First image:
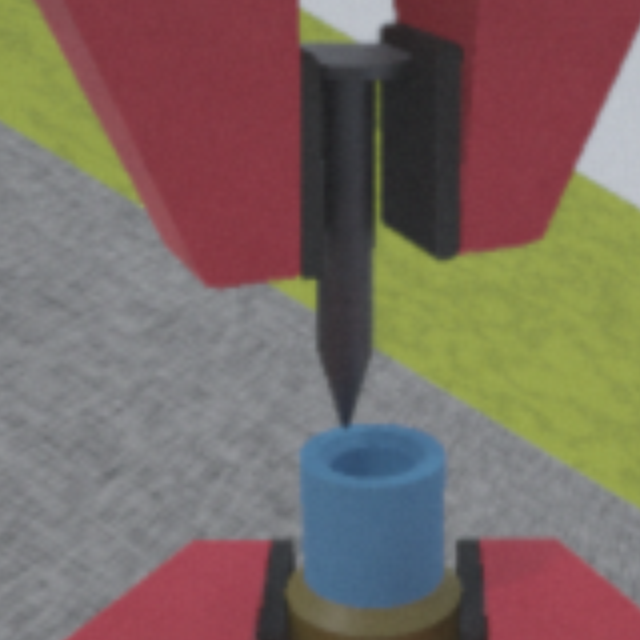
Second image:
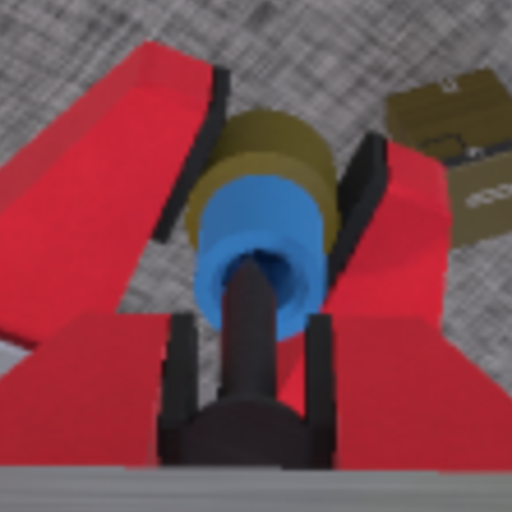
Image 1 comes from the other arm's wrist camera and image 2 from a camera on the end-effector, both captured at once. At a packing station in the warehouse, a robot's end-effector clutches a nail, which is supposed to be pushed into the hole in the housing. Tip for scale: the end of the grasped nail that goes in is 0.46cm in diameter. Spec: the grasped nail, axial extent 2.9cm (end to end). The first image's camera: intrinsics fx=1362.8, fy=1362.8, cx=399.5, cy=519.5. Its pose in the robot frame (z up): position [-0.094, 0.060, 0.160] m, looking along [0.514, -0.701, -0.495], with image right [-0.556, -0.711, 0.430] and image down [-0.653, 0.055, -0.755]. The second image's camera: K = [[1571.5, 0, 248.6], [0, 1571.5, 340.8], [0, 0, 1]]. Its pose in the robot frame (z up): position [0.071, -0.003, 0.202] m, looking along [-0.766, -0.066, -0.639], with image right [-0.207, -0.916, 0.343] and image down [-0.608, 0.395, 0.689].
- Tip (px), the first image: [345, 427]
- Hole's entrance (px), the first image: [372, 453]
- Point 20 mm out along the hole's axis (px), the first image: [369, 205]
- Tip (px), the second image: [249, 259]
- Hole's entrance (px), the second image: [259, 288]
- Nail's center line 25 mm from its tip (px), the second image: [247, 425]
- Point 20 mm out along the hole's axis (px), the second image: [254, 417]
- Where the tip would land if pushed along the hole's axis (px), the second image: [249, 253]
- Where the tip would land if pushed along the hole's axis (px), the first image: [345, 438]

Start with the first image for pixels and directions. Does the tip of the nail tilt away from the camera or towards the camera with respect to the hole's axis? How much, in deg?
0°

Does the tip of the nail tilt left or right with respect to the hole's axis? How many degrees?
Left, 1°

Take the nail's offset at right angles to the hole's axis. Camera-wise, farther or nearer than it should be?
Farther

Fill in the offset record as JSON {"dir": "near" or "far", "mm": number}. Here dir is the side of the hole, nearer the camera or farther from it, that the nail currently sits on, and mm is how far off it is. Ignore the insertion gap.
{"dir": "far", "mm": 2.9}

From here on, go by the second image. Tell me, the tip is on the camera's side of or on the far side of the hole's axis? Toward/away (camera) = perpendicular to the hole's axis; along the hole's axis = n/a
Camera's side

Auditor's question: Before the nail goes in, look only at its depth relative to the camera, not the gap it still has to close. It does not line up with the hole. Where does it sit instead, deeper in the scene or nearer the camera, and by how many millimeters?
Nearer the camera, 3.5 mm
